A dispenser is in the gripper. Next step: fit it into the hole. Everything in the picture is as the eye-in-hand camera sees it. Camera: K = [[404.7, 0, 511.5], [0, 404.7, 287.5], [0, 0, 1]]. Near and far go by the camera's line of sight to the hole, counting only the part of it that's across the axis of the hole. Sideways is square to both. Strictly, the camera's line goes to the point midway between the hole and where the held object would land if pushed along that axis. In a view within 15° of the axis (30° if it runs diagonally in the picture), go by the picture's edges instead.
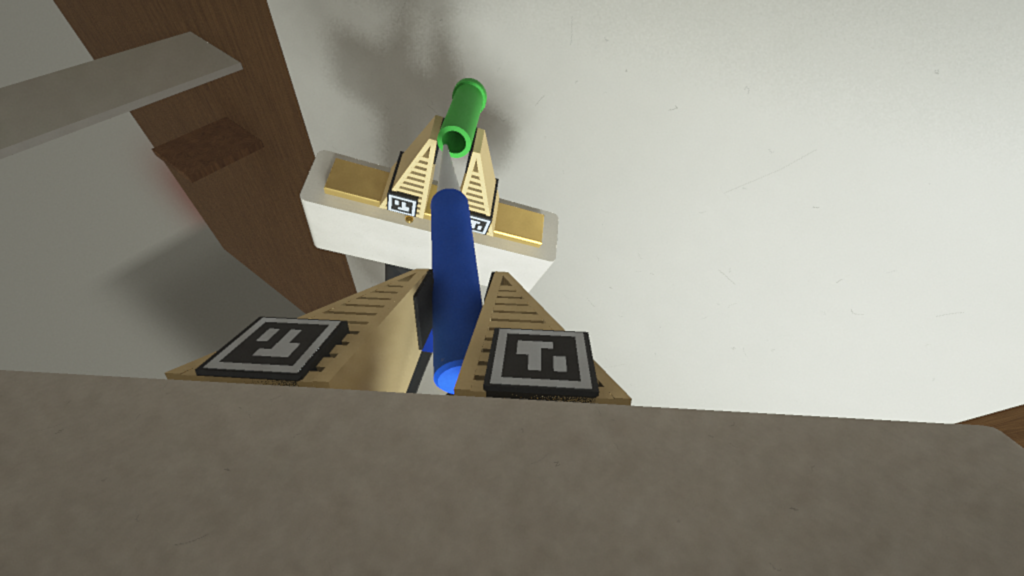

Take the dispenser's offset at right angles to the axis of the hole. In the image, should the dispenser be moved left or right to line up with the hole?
Right
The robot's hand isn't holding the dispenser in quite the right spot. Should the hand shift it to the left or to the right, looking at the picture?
It should shift it to the right.
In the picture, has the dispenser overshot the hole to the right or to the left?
It has overshot to the left.
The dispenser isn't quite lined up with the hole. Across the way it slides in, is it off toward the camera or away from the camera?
away
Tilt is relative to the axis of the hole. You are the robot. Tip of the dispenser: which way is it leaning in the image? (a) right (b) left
b
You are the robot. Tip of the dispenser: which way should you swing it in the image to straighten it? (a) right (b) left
a
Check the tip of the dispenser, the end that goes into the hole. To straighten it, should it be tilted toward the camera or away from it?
Toward the camera
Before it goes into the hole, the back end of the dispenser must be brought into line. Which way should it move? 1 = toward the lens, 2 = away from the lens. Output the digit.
2
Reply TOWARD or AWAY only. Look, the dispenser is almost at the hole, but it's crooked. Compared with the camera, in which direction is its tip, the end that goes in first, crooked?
AWAY
